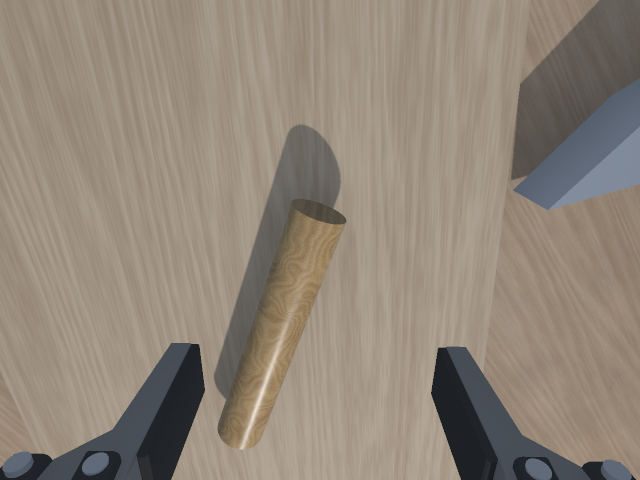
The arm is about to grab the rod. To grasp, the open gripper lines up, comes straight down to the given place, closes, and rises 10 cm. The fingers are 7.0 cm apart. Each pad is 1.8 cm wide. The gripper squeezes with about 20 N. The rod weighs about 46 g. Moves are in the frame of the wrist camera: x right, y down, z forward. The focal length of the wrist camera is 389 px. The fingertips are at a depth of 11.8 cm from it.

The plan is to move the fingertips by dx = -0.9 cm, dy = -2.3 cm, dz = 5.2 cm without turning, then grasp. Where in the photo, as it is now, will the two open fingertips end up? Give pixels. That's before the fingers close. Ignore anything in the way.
(218, 275) and (378, 277)

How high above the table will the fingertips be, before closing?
3.0 cm

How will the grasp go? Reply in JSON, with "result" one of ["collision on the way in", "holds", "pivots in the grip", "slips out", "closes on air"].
{"result": "closes on air"}
